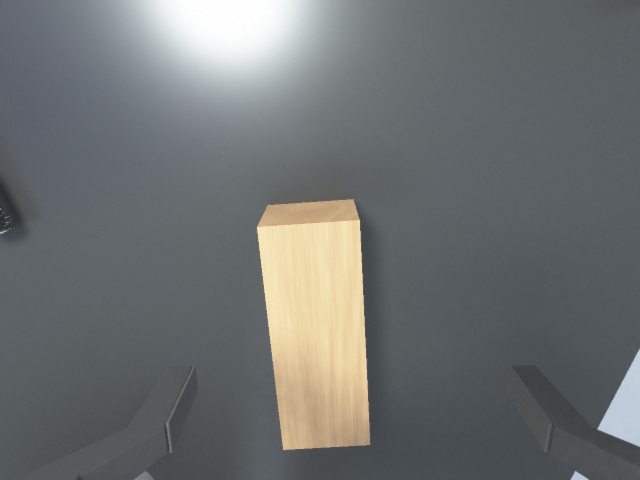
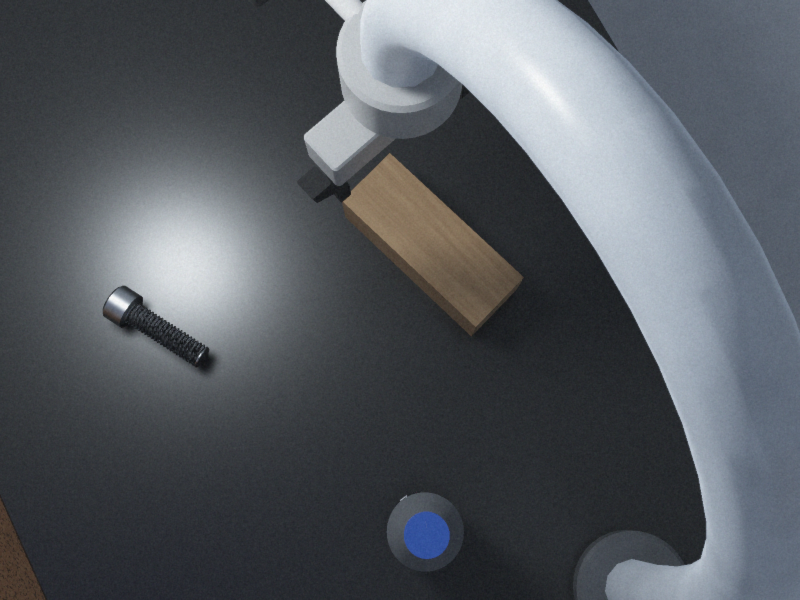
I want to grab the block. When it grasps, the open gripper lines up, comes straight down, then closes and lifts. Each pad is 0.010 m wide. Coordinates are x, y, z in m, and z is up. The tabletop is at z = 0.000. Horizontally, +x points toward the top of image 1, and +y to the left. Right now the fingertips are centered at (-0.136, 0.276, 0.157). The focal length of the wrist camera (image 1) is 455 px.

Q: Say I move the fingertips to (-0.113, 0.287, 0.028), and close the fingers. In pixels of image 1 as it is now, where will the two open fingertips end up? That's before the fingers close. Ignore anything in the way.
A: (232, 215) and (408, 215)

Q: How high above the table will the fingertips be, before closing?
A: 0.028 m

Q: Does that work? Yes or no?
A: Yes
